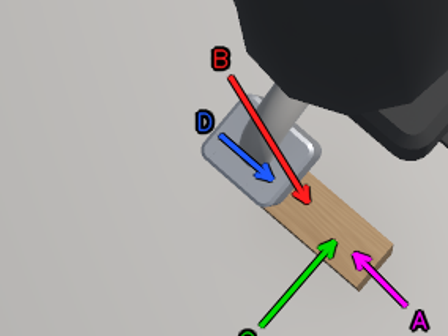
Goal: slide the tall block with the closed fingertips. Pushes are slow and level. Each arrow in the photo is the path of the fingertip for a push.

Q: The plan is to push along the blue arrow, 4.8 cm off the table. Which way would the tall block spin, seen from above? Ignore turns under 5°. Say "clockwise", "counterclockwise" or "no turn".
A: no turn
